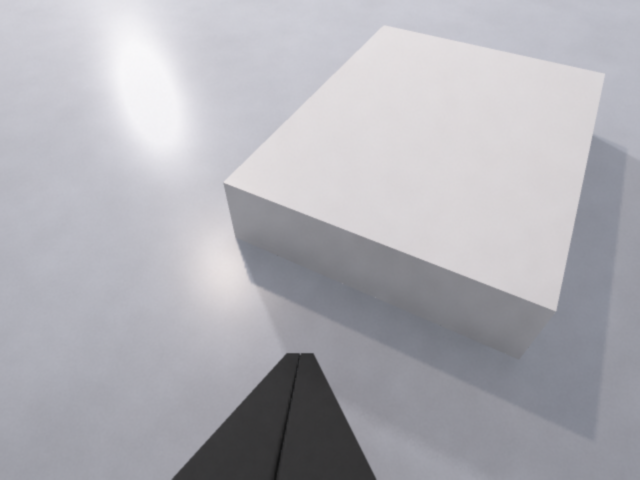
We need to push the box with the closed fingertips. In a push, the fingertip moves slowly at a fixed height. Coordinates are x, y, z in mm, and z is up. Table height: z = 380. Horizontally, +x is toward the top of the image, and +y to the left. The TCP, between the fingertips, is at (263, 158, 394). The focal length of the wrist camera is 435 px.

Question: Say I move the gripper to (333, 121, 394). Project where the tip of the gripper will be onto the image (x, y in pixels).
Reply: (403, 200)

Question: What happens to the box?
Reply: It slides along with almost no turn.

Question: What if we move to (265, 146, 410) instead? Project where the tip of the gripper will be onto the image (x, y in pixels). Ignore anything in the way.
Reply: (345, 346)

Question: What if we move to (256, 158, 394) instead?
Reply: (299, 402)

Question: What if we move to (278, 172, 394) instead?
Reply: (253, 329)
